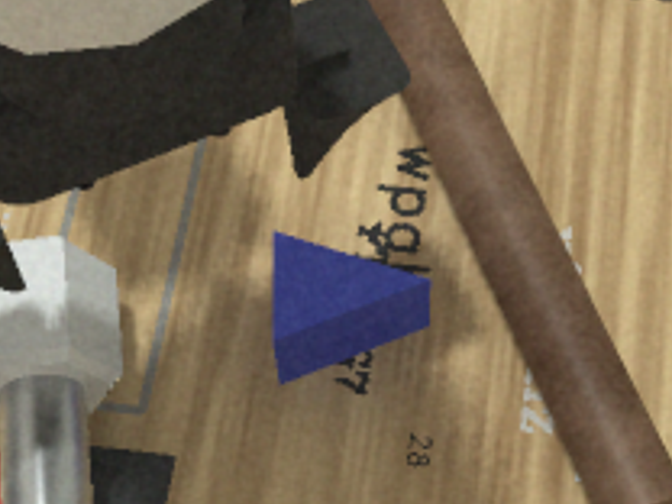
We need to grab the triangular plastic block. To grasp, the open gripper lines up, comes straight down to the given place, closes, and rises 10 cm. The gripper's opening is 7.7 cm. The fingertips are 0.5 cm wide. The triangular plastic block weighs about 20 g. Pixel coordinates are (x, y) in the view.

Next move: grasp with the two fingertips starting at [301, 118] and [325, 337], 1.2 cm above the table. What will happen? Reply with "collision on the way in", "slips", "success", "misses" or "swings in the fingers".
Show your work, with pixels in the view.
Way in: a finger hits the triangular plastic block at [316, 318].
Answer: collision on the way in
